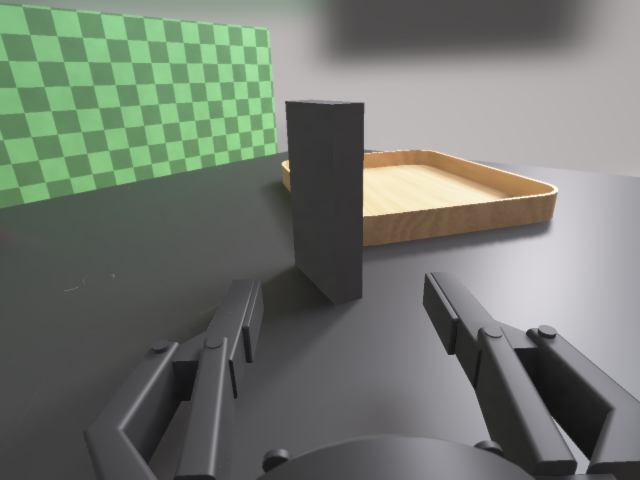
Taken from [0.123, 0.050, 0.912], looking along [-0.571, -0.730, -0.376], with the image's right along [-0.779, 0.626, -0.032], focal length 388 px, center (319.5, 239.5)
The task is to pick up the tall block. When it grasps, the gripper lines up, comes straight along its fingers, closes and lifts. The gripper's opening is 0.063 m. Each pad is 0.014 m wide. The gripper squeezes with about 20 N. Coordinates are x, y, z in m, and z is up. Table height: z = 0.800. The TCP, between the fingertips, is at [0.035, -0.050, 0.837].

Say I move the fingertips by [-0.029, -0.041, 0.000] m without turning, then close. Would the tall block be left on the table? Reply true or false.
true
